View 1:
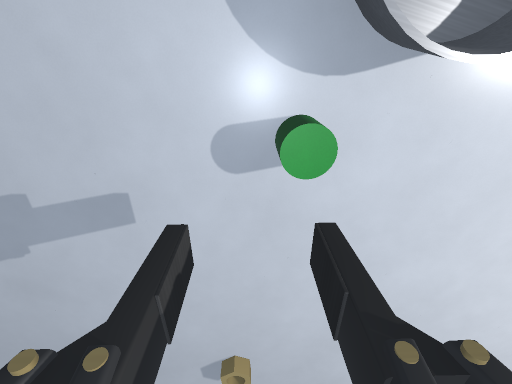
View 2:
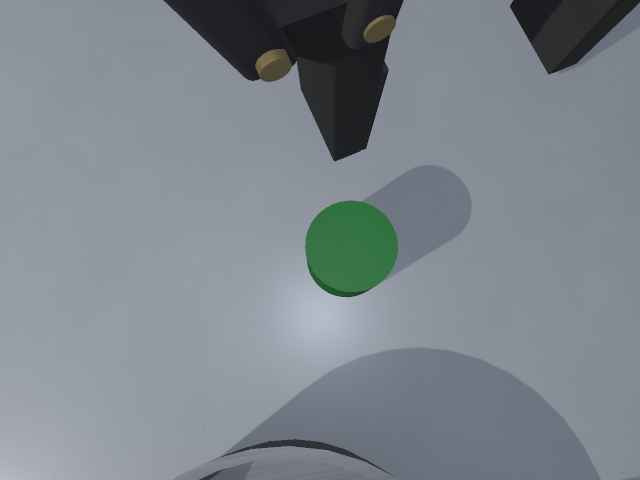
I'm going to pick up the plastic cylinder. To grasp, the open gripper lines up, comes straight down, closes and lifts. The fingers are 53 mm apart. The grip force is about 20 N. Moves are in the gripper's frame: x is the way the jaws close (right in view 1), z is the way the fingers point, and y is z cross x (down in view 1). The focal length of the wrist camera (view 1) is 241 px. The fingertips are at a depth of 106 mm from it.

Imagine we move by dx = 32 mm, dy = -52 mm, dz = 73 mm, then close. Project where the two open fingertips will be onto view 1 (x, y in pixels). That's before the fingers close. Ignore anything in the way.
(260, 100) and (345, 100)

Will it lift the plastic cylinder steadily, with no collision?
No.

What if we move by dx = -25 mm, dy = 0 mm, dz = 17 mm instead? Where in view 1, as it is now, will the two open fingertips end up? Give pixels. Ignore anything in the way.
(147, 223) and (253, 222)

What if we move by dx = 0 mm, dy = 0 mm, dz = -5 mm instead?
(188, 252) and (314, 251)

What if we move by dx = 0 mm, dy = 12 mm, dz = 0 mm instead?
(194, 265) and (309, 263)

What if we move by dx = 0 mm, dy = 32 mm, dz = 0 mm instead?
(198, 296) and (304, 294)

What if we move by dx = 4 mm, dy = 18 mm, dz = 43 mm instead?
(216, 223) and (300, 222)

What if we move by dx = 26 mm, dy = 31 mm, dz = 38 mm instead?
(251, 246) and (334, 245)

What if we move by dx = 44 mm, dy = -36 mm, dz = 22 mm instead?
(289, 150) and (404, 149)

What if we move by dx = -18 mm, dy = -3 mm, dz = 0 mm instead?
(147, 241) and (270, 239)
